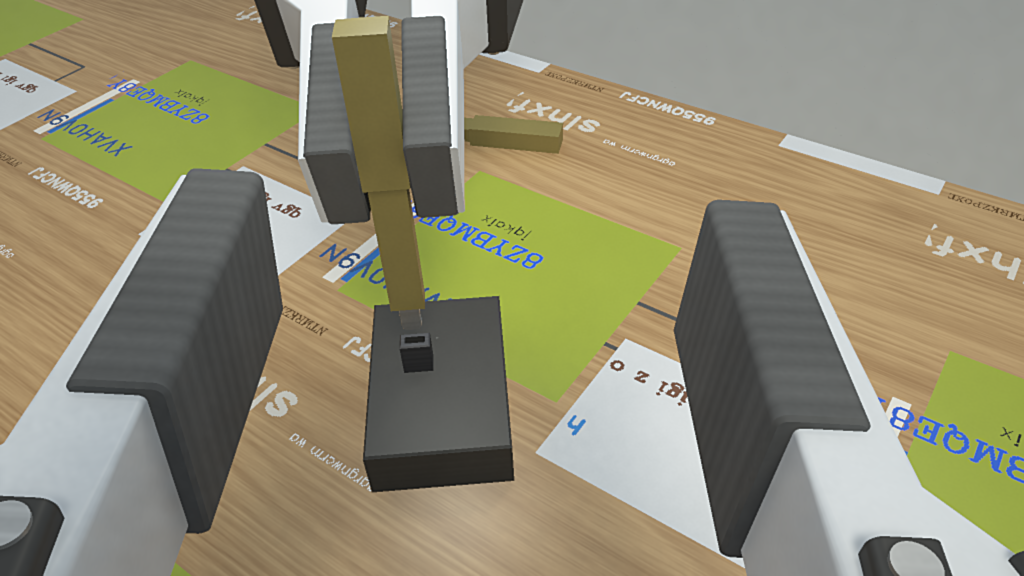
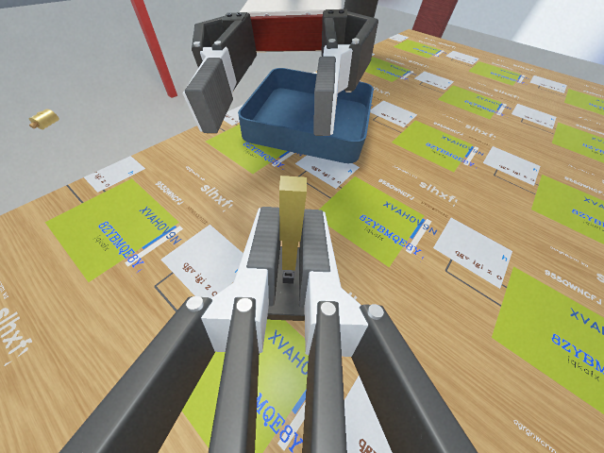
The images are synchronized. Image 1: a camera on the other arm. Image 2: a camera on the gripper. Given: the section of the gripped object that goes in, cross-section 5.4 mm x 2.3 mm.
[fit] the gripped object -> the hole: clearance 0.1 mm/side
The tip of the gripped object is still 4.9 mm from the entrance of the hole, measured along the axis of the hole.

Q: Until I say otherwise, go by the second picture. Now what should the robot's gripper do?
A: It's lined up and straight, so slide it straight in.
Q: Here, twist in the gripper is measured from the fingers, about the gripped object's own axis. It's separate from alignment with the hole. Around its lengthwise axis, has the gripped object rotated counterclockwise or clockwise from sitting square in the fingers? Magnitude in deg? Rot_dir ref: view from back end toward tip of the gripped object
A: 0 deg
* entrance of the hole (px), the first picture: (414, 339)
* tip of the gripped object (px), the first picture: (412, 327)
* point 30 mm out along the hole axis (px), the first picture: (400, 258)
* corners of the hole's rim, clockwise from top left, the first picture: (404, 337), (424, 335), (424, 342), (404, 343)
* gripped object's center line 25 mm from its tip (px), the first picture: (400, 258)
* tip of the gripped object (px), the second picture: (288, 271)
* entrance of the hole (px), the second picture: (288, 274)
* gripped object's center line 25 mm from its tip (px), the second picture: (289, 255)
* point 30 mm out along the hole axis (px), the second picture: (289, 255)
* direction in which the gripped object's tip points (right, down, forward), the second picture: [-0.06, 0.55, 0.83]
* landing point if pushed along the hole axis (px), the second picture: (288, 274)
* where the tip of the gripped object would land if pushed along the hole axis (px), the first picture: (414, 339)
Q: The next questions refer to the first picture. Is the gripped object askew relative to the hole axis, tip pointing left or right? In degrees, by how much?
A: 0 deg
